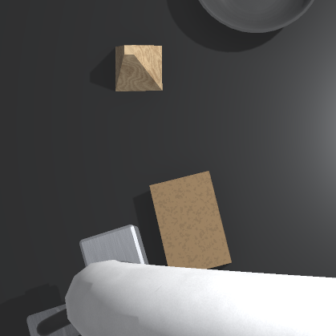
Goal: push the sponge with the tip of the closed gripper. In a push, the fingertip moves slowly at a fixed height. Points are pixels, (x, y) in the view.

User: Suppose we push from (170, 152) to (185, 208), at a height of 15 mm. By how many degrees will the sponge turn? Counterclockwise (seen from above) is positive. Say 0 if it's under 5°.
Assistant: 0
